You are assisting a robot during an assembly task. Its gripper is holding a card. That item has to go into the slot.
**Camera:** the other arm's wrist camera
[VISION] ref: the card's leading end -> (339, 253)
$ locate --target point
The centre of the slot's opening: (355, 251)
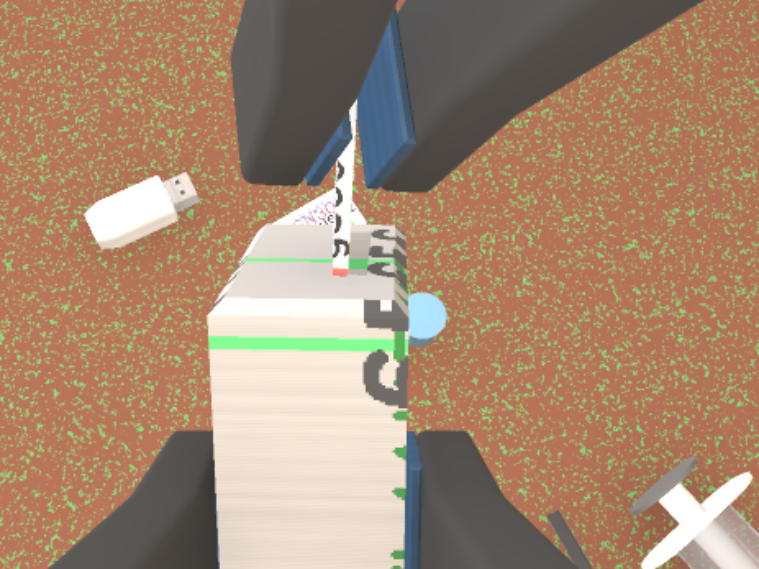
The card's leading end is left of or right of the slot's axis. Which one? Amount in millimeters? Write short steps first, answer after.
Leading end at (339, 253), slot at (355, 251)
Gap along the axis ≈ 0.7 mm
Pushed straight in, it lands at (339, 258)
Its miss has a component of 16.1 px left
Scale that way ≈ 6.7 px/mm
Offset = 16.1 / 6.7 = 2.4 mm
Final answer: left, 2.4 mm
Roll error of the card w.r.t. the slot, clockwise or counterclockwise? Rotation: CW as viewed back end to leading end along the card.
counterclockwise
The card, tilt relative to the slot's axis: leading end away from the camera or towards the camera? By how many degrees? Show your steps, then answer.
If it were straight, the card would be seen about 75° from end-on
It's seen about 75° from end-on
Its back end leans 75 - 75 = 0°
Final answer: 0 degrees
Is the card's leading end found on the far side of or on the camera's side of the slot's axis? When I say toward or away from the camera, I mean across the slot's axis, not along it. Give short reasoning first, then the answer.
Leading end at (339, 253), slot at (355, 251)
Gap along the axis ≈ 0.7 mm
Pushed straight in, it lands at (339, 258)
Its miss has a component of 7.0 px towards the camera
Scale that way ≈ 1.7 px/mm
Offset = 7.0 / 1.7 = 4.1 mm
Final answer: camera's side
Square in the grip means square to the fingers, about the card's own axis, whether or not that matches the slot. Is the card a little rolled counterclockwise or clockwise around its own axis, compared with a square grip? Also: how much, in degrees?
clockwise, 20 degrees
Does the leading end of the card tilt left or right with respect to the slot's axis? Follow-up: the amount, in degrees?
left, 3 degrees
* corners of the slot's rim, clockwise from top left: (346, 231), (371, 231), (366, 275), (337, 274)
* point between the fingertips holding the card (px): (333, 121)
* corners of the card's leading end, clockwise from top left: (333, 234), (346, 234), (347, 276), (332, 275)
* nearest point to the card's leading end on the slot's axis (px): (355, 246)
